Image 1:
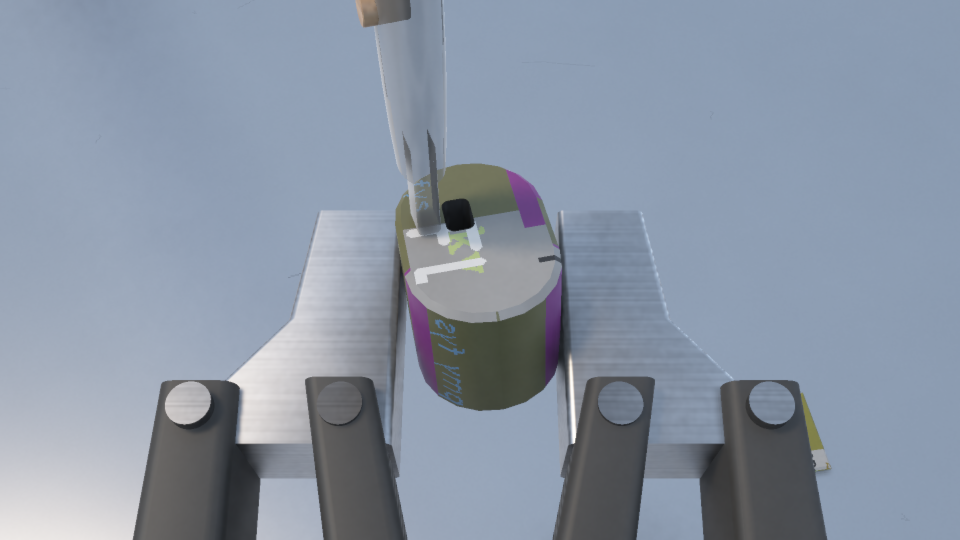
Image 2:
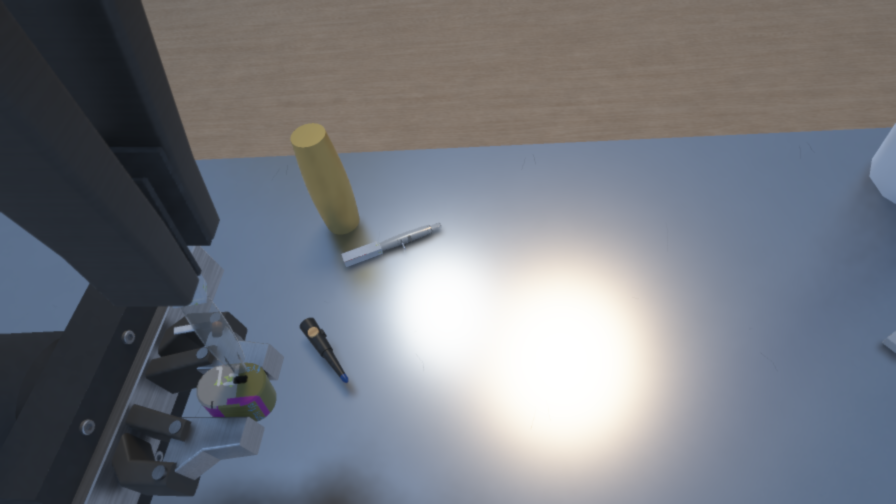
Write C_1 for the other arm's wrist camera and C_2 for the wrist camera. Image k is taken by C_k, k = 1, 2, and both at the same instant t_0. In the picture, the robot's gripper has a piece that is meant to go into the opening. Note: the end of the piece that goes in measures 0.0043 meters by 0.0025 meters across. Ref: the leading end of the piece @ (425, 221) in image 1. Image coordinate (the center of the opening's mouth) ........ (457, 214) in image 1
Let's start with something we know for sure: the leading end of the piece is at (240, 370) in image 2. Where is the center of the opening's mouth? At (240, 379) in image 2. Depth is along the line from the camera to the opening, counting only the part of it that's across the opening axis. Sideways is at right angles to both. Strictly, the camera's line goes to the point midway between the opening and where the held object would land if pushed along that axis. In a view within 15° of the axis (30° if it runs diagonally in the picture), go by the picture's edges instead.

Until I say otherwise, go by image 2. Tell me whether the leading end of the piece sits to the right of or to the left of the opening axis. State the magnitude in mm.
Right, 1.7 mm
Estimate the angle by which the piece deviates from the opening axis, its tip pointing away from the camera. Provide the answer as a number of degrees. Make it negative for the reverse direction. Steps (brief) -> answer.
Tip at (240, 370)
30 mm back along its center line: (213, 330)
If it were straight, that would be at (212, 327)
The difference has a component of 2.6 px nearer to the camera
At about 2.58 px/mm, that's 2.6 / 2.58 = 1.0 mm
Its rear end leans asin(1.0 / 30) = 2° that way, so its tip points further from the camera
=> 2
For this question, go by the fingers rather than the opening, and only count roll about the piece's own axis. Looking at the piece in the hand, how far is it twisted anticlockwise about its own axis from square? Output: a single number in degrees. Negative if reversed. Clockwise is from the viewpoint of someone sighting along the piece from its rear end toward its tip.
13
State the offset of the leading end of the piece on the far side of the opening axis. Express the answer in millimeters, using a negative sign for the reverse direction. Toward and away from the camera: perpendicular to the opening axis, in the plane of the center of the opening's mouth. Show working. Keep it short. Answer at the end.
Image 2: tip at (240, 370), opening at (240, 379)
Image 1: tip at (425, 221), opening at (457, 214)
Let g be the gap along the axis, d the offset away from image 2's camera, and s the offset to the right in image 2
s ≈ 1.7 mm
In image 2 it looks 2.8 mm out along the axis: 0.52 g + 0.85 d - 0.01 s = 2.8
In image 1 it looks -0.4 mm out along the axis: 0.72 g - 0.45 d + 0.53 s = -0.4
Solving: g = 0.2 mm, d = 3.2 mm
=> 3.2
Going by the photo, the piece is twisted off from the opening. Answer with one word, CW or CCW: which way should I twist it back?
CW
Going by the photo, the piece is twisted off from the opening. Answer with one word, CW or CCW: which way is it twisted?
CCW
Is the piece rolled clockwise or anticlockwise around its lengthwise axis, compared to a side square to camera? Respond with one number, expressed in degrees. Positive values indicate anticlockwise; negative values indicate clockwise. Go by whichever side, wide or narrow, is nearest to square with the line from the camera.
-27
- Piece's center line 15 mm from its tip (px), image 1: (416, 107)
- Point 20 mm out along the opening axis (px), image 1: (444, 59)
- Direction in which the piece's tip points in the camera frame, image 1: [0.02, 0.69, 0.72]
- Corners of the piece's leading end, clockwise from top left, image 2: (234, 368), (246, 365), (246, 372), (234, 374)
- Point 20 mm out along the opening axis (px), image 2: (222, 353)
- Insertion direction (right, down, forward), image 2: [-0.01, 0.61, 0.79]
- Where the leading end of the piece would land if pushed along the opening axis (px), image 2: (240, 370)
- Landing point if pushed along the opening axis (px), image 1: (425, 222)
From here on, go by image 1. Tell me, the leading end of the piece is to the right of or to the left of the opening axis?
Left
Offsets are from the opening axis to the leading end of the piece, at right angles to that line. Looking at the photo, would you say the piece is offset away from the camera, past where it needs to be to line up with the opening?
No
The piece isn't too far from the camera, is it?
No, it isn't.
